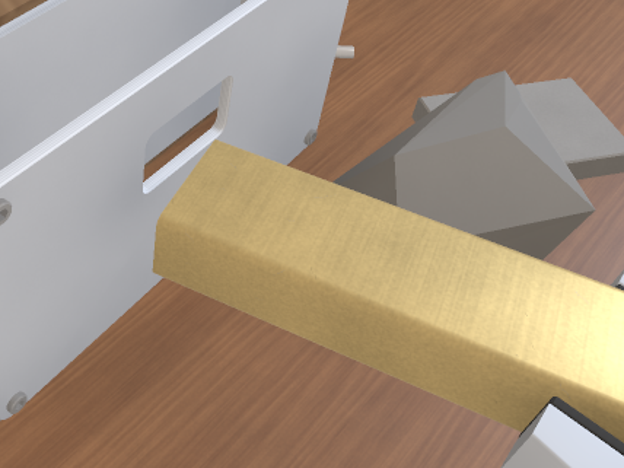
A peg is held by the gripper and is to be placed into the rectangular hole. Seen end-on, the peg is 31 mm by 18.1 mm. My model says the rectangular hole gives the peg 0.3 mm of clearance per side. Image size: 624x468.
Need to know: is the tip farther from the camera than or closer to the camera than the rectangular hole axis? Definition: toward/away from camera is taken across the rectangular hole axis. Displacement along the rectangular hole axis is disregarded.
closer
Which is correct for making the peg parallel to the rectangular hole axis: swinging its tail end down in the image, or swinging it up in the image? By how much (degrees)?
down, 11 deg
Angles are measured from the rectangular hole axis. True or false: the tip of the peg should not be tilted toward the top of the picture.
False
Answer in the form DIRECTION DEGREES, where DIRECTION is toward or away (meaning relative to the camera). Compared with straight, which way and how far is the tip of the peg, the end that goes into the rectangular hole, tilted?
toward 8
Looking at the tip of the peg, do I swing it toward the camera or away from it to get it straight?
Away
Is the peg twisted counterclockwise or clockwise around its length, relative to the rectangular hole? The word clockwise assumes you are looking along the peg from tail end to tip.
clockwise
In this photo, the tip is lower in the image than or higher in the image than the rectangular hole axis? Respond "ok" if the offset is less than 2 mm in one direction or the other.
lower
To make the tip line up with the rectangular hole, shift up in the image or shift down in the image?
up
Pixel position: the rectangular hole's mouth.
(188, 133)
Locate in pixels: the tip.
(185, 204)
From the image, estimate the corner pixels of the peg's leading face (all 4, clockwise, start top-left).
(217, 135), (210, 191), (152, 277), (156, 219)
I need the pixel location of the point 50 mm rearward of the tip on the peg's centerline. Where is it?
(401, 291)
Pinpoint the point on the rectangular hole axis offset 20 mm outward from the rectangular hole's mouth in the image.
(256, 175)
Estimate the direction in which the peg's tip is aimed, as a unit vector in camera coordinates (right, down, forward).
[-0.89, -0.33, 0.31]
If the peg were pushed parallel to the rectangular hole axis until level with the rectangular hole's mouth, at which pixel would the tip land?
(146, 177)
